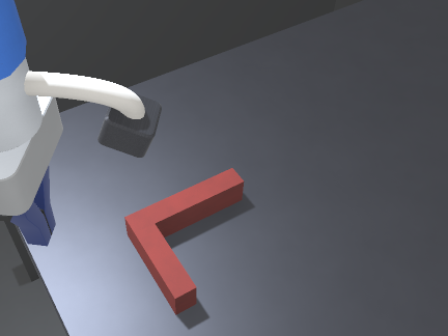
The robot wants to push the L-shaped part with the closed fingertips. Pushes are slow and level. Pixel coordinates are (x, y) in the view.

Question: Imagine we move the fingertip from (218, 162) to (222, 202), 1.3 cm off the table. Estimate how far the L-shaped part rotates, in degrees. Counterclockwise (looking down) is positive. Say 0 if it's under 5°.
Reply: -22
